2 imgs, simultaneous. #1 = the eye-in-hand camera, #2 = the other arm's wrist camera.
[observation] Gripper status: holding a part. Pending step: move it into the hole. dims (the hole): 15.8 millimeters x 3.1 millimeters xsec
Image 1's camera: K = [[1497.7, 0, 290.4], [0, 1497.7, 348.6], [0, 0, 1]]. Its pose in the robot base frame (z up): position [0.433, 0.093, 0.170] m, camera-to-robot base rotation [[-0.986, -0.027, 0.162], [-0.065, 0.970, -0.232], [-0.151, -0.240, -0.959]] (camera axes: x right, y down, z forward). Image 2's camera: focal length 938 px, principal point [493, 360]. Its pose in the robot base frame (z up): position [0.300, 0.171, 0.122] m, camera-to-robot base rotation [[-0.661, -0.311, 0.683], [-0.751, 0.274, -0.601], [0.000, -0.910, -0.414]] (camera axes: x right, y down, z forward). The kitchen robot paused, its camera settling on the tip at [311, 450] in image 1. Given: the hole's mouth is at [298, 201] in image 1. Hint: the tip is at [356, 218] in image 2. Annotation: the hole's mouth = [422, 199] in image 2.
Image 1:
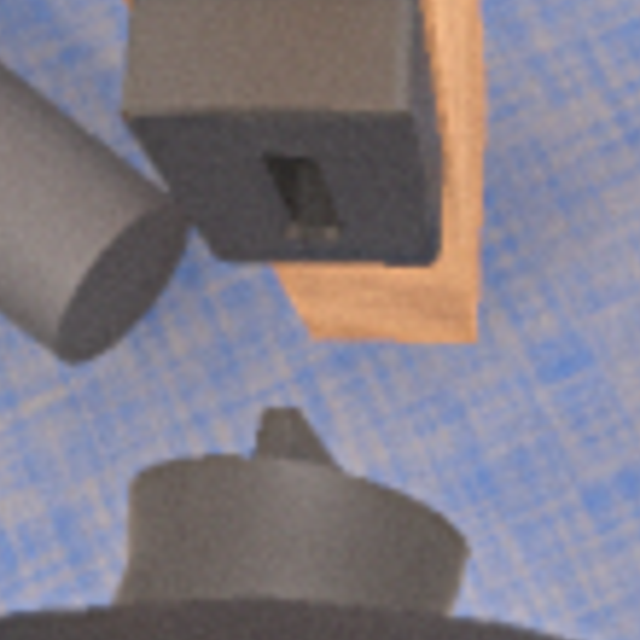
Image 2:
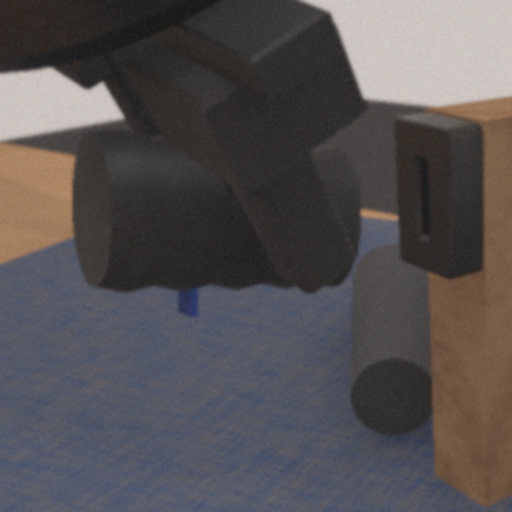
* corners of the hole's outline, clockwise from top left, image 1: [256, 160], [304, 160], [334, 237], [293, 236]
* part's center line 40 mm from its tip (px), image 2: [144, 212]

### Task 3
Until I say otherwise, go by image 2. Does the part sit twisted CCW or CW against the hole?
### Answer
It sits twisted 9° CCW.

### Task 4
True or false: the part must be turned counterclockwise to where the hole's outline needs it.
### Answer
False
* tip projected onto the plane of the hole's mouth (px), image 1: [327, 203]
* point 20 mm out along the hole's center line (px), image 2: [338, 217]

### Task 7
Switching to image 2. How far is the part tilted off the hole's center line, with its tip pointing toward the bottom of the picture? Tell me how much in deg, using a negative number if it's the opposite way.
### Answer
12

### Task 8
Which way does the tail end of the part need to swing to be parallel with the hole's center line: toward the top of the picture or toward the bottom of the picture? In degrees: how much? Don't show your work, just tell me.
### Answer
down, 12°

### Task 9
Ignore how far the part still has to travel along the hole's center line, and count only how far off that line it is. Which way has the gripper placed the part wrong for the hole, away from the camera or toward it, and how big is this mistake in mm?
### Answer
Toward the camera, 1.8 mm.

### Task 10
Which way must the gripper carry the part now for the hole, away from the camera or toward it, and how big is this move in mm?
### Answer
Away from the camera, 1.8 mm.

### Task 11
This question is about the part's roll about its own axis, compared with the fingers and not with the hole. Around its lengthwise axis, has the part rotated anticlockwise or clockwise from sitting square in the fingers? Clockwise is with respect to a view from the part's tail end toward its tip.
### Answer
anticlockwise
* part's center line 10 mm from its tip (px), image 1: [289, 596]
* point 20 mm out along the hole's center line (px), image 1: [279, 489]
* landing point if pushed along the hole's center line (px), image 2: [428, 202]

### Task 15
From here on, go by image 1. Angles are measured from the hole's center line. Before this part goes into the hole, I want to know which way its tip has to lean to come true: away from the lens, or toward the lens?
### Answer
Toward the lens

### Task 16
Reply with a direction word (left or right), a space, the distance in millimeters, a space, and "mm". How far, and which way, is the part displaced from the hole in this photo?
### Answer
right 2.0 mm
